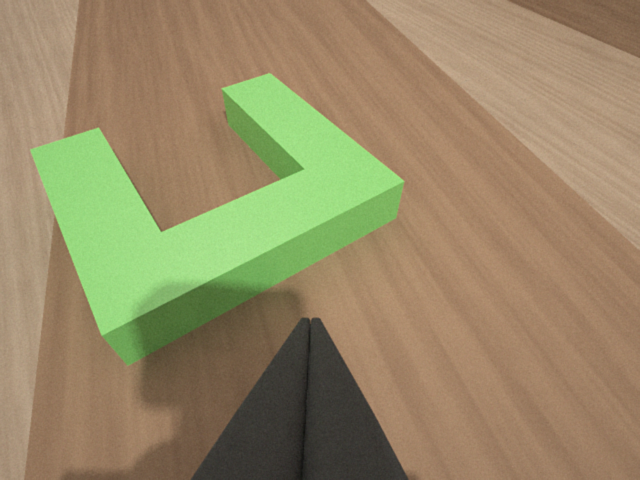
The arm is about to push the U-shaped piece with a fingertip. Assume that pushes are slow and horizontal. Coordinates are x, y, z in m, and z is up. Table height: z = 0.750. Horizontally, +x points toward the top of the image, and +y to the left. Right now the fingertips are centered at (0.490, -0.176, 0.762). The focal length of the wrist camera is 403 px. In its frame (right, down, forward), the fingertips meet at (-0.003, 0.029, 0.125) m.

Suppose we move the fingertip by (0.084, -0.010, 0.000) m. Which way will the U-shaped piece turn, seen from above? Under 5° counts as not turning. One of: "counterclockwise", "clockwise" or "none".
counterclockwise

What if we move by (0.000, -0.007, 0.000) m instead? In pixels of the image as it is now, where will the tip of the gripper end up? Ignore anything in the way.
(333, 332)

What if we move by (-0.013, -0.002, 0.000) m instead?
(316, 371)

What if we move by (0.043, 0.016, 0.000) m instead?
(271, 228)

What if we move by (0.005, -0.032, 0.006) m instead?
(415, 307)

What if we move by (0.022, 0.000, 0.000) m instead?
(311, 273)
